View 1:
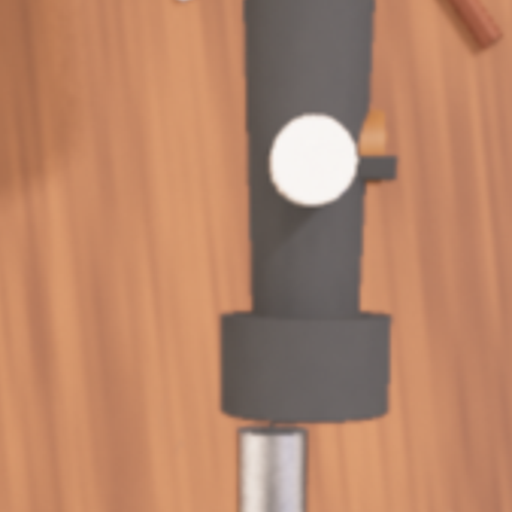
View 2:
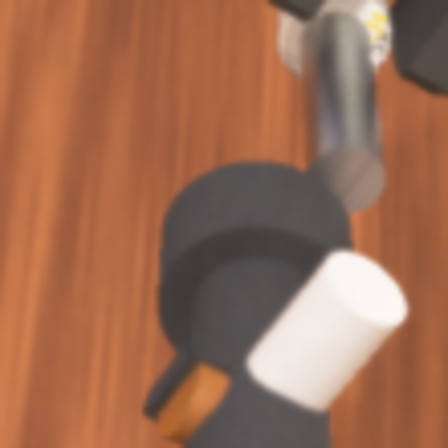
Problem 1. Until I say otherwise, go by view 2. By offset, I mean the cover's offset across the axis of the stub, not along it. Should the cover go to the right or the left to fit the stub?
It should go to the right.

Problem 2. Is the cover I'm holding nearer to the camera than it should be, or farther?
It's farther than it should be.

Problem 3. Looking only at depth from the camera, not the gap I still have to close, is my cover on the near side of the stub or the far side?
It's on the far side.

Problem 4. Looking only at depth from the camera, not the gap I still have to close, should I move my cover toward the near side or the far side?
Toward the near side.
